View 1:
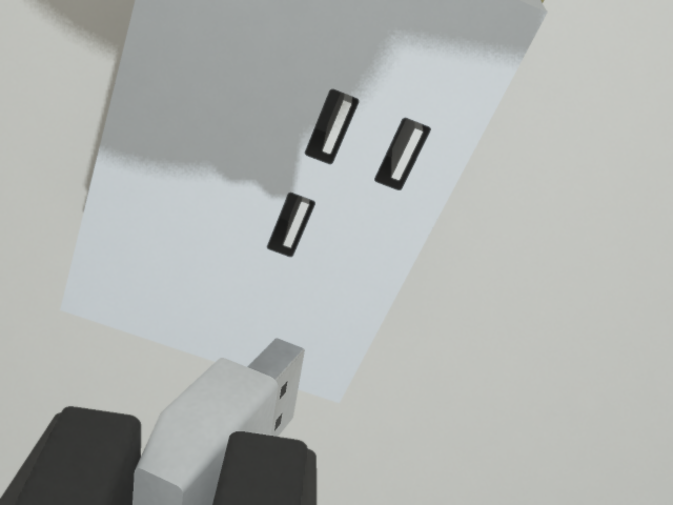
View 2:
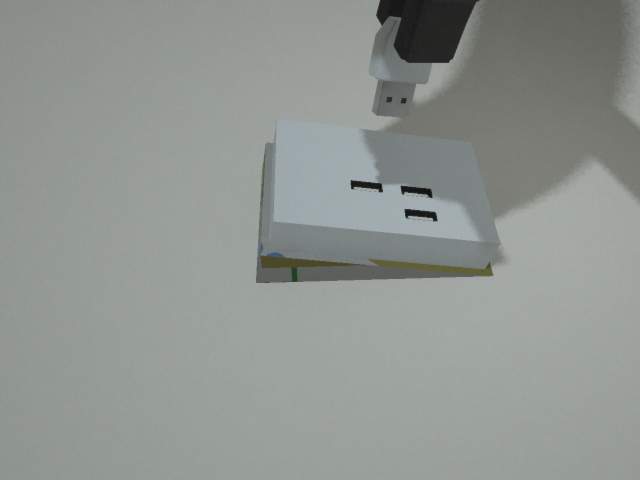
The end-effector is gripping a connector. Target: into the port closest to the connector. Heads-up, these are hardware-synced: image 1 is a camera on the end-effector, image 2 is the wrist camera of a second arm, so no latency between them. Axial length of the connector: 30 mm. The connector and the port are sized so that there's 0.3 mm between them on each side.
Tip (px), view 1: [285, 378]
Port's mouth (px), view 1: [290, 225]
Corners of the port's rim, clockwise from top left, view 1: [288, 191], [316, 201], [292, 258], [265, 248]
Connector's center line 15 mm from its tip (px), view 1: [229, 440]
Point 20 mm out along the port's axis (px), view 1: [276, 290]
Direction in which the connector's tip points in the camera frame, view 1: [0.39, -0.37, 0.84]
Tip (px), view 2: [390, 114]
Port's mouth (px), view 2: [366, 186]
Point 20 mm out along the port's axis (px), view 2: [379, 146]
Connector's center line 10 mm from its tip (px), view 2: [396, 85]
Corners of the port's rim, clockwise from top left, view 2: [350, 180], [381, 183], [383, 192], [351, 189]
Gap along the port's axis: 37.3 mm
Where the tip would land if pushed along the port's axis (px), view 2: [364, 193]
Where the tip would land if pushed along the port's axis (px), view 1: [310, 237]

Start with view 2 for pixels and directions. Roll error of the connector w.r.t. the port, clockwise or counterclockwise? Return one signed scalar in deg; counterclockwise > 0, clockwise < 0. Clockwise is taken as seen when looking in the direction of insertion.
13

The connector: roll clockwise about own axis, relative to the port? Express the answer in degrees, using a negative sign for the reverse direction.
-13

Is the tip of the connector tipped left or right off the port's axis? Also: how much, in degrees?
Right, 5°

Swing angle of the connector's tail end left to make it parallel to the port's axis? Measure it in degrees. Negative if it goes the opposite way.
-5

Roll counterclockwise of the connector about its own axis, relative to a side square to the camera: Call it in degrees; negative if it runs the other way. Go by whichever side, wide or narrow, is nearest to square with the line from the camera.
27

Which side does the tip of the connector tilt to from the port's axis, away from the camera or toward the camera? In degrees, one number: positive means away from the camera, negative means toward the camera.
-20

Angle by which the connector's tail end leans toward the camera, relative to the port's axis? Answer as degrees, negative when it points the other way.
-20

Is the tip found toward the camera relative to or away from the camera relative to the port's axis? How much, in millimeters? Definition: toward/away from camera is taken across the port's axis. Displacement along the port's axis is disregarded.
Toward, 4.1 mm

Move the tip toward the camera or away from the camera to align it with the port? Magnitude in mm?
Away, 4.1 mm
